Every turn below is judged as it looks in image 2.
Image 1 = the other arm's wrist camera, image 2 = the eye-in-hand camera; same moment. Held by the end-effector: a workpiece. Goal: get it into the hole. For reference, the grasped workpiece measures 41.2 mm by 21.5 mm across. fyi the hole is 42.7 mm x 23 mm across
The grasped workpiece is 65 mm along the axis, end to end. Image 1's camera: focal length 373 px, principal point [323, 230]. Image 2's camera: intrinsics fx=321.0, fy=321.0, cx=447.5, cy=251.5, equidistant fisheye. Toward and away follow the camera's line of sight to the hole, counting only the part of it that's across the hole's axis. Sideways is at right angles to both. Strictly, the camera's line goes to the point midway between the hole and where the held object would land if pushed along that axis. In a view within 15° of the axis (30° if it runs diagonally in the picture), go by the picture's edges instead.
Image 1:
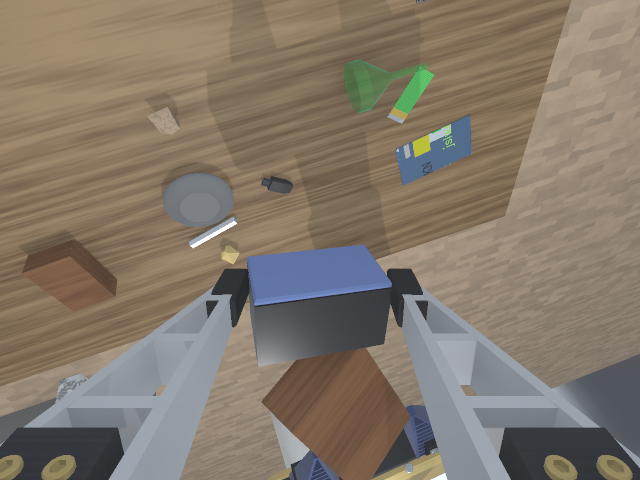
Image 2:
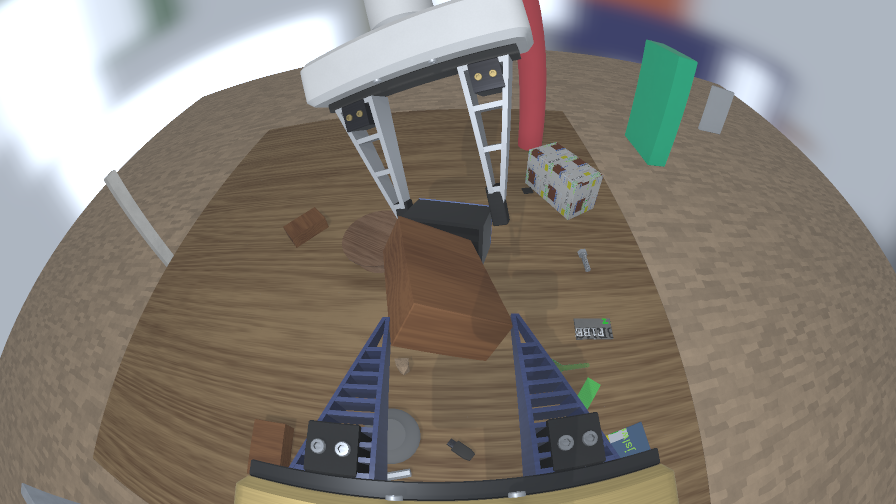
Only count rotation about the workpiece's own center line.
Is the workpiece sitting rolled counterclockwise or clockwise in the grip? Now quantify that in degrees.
Clockwise, 28 degrees
